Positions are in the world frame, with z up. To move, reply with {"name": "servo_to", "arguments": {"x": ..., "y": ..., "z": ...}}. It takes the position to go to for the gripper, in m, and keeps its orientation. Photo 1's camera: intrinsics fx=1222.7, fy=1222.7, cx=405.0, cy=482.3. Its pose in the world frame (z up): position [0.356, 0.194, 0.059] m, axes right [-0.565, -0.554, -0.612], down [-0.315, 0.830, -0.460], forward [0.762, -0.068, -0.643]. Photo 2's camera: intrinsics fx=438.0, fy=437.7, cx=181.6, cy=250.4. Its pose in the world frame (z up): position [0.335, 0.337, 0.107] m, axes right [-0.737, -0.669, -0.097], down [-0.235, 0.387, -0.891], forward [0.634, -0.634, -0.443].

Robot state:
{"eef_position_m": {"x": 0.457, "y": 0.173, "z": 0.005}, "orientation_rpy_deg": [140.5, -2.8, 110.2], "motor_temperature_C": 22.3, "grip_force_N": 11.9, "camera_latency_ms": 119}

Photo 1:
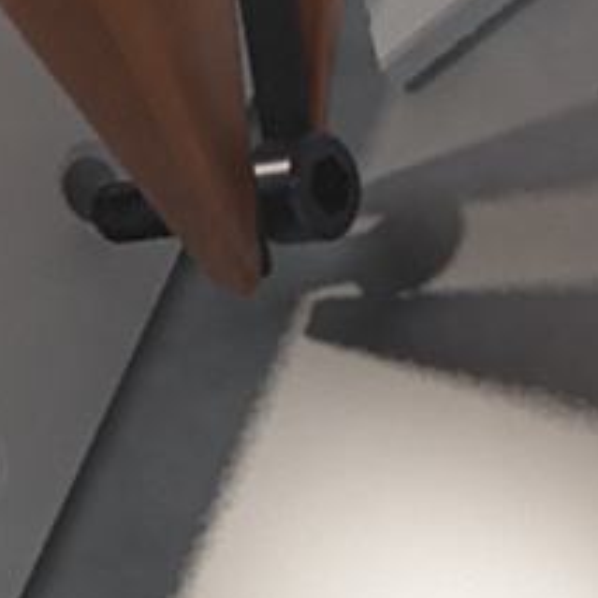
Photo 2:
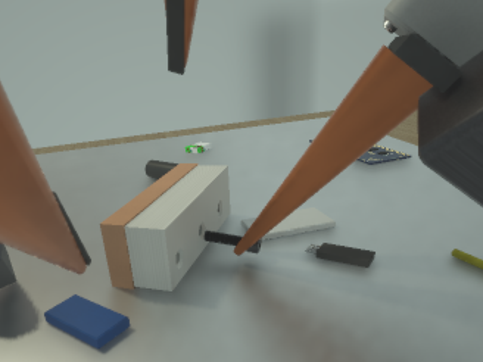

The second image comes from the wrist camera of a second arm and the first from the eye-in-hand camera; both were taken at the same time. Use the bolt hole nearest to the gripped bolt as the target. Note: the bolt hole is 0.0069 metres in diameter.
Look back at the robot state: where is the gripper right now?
{"x": 0.457, "y": 0.173, "z": 0.005}
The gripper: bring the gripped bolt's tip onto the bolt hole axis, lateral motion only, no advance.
{"name": "servo_to", "arguments": {"x": 0.458, "y": 0.170, "z": 0.006}}
